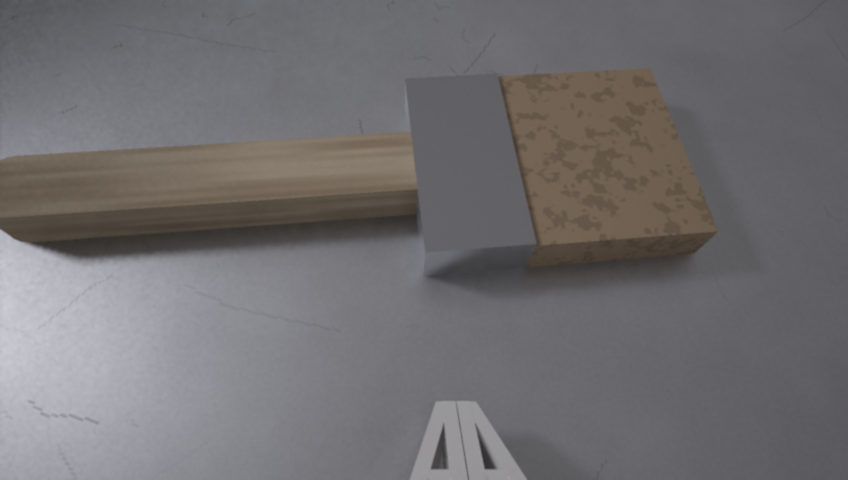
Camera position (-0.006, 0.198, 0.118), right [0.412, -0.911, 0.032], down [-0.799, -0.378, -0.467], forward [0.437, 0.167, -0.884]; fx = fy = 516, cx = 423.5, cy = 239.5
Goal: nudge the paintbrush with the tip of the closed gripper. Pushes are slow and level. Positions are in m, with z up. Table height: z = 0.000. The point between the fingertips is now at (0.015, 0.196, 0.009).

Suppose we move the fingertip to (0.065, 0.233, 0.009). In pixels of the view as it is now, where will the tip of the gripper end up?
(401, 167)

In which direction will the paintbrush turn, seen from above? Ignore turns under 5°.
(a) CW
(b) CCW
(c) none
a
